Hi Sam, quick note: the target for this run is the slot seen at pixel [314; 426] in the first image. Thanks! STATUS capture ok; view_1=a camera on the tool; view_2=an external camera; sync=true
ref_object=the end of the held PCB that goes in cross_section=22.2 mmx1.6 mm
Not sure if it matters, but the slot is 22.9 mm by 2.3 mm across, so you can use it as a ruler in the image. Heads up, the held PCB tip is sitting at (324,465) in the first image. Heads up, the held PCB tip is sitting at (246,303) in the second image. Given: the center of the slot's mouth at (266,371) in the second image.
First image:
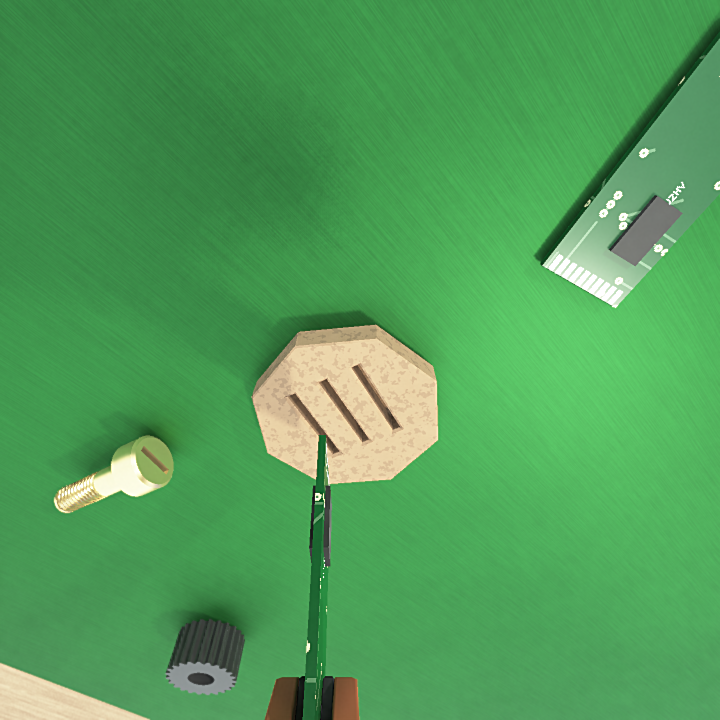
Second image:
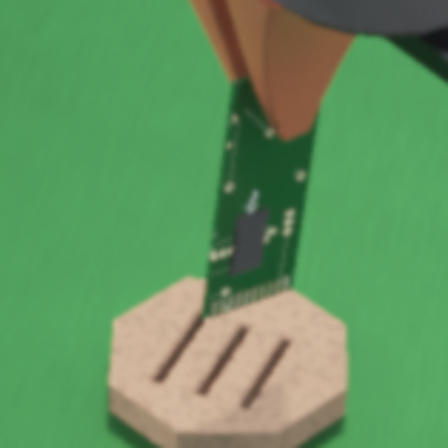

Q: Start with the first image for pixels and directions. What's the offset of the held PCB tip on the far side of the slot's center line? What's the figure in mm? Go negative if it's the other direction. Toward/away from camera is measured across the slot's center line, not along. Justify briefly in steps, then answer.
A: The first image: tip at (324,465), slot at (314,426)
The second image: tip at (246,303), slot at (266,371)
Let g be the gap along the axis, d the offset away from the first image's camera, and s the offset to the right in the first image
s ≈ 3.7 mm
In the first image it looks 8.5 mm out along the axis: 0.66 g + 0.75 d - 0.02 s = 8.5
In the second image it looks -4.4 mm across the axis (right is positive): 0.84 d - 0.54 s = -4.4
Solving: g = 16.2 mm, d = -2.9 mm
Final answer: -2.9
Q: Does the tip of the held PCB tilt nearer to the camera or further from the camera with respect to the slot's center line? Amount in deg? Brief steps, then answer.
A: Tip at (324,465)
30 mm back along its center line: (319,601)
If it were straight, that would be at (312,590)
The difference has a component of 12.6 px further from the camera
At about 3.2 px/mm, that's 12.6 / 3.2 = 3.9 mm
Its back end leans asin(3.9 / 30) = 7° that way, so its tip points nearer to the camera
Final answer: 7° nearer
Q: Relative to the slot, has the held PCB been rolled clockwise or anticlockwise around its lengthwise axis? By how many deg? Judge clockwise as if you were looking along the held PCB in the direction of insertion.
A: 28° clockwise
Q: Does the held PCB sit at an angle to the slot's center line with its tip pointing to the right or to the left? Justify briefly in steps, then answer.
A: Tip at (324,465)
30 mm back along its center line: (319,601)
If it were straight, that would be at (312,590)
The difference has a component of 8.3 px to the right
At about 5.58 px/mm, that's 8.3 / 5.58 = 1.5 mm
Its back end leans asin(1.5 / 30) = 3° that way, so its tip points to the left
Final answer: left
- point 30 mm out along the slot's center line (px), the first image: (301,521)
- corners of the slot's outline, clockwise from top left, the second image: (282,335), (293,338), (248,407), (238,404)
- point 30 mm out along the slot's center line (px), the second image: (271,257)
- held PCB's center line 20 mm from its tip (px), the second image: (258,219)
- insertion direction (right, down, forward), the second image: [-0.12, 0.79, 0.60]
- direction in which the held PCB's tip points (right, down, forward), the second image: [-0.19, 0.85, 0.49]
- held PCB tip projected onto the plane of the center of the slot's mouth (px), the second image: (244,365)
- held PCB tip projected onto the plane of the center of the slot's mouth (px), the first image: (329,419)
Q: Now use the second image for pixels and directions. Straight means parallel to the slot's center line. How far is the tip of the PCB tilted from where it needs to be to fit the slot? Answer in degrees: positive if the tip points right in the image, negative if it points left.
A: -5°
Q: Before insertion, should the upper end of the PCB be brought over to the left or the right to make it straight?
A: left
